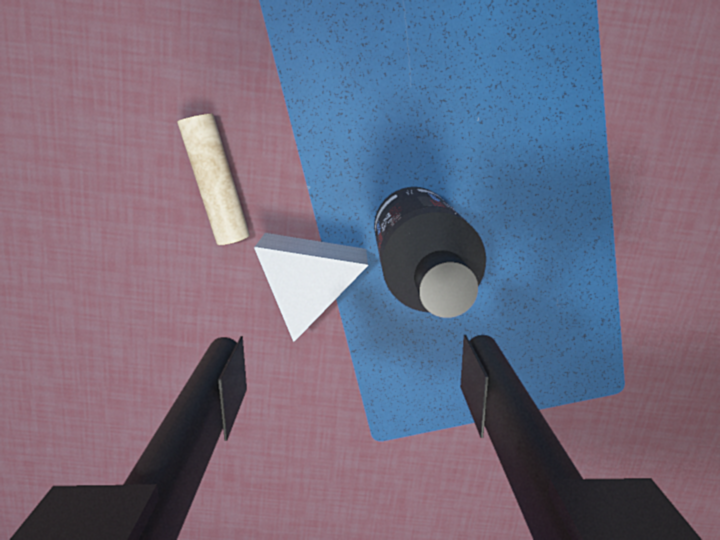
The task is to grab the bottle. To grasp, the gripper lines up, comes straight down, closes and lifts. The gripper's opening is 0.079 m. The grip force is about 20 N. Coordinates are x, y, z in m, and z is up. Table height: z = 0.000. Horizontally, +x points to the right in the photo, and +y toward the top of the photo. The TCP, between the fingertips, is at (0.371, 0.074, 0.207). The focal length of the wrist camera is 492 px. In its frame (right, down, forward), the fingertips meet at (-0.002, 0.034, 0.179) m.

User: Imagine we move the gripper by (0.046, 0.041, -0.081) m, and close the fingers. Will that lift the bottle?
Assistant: No.

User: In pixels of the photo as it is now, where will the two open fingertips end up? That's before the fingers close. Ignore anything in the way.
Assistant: (366, 209) and (524, 208)

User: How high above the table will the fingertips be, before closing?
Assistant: 0.126 m
